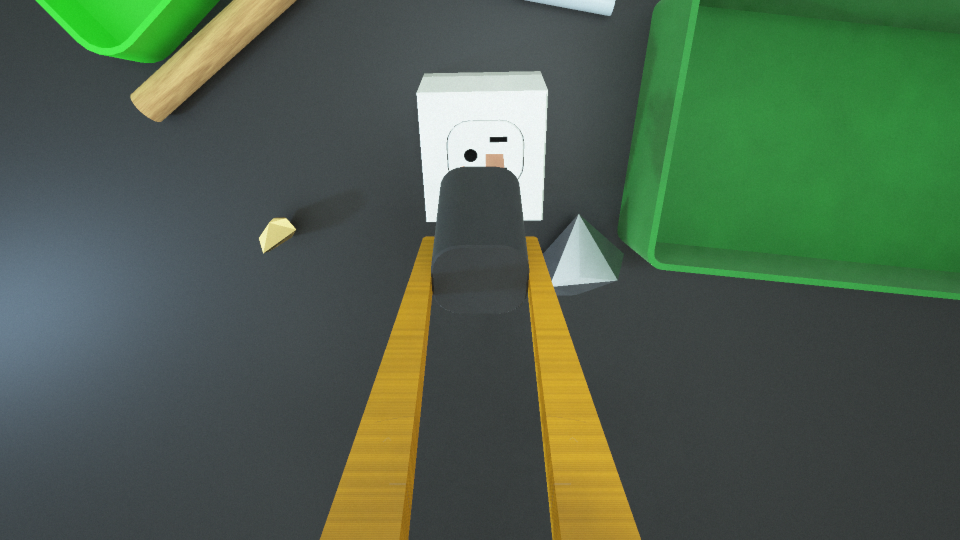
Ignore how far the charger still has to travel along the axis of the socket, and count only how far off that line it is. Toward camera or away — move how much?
2.0 mm away from the camera.

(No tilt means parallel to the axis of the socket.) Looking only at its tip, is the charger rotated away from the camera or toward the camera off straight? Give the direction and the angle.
Toward the camera, 6°

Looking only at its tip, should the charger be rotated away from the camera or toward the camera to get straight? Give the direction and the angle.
Away from the camera, 6°

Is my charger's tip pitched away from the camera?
No.

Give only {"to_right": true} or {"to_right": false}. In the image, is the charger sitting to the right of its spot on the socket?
{"to_right": false}

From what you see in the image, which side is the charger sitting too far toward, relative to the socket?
The left

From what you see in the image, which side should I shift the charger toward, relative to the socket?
The right
